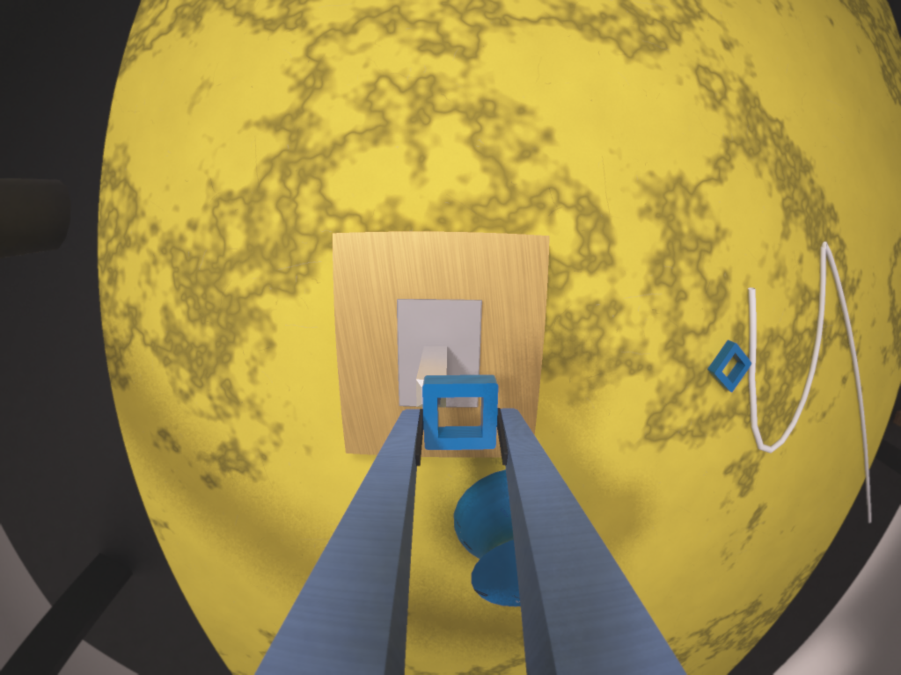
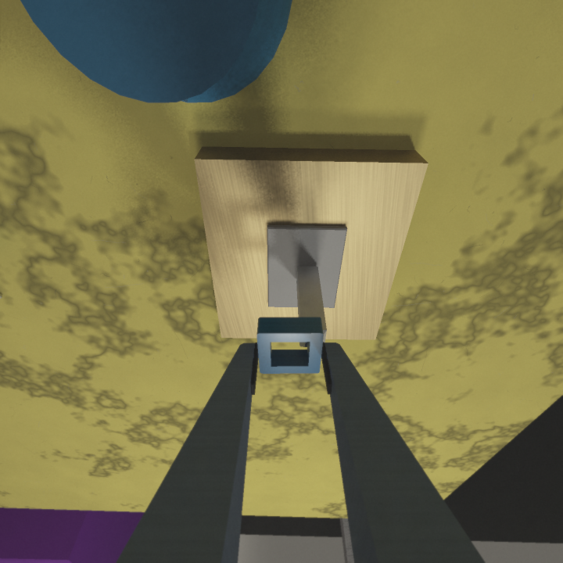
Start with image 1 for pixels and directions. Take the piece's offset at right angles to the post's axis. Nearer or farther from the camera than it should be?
farther
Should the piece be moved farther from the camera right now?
No
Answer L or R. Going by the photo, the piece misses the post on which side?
R
